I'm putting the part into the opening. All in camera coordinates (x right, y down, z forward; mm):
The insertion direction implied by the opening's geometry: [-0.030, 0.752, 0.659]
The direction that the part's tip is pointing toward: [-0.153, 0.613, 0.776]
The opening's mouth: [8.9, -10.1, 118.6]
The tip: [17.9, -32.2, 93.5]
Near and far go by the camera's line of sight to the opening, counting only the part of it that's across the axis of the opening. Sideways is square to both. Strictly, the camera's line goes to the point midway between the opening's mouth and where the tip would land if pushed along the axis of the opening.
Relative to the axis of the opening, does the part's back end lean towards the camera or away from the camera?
towards
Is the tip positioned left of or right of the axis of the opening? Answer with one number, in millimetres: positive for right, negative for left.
+8.6
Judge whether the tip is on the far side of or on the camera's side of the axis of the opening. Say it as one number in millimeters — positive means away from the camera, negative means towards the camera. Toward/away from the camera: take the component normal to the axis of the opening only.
-3.0
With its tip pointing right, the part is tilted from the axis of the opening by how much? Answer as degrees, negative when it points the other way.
-9
